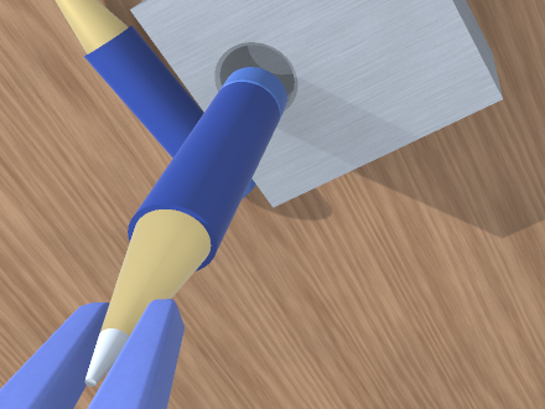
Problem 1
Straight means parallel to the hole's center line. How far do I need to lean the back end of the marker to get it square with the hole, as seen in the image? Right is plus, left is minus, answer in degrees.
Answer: 2°
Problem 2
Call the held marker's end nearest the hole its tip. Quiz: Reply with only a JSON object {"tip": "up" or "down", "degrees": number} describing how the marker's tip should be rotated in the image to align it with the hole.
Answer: {"tip": "down", "degrees": 5}
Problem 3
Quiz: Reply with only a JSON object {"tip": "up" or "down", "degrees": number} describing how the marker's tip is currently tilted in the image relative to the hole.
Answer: {"tip": "up", "degrees": 5}
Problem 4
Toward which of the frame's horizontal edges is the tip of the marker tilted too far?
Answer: Toward the top edge
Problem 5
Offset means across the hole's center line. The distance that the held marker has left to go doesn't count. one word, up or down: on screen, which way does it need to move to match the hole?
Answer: up
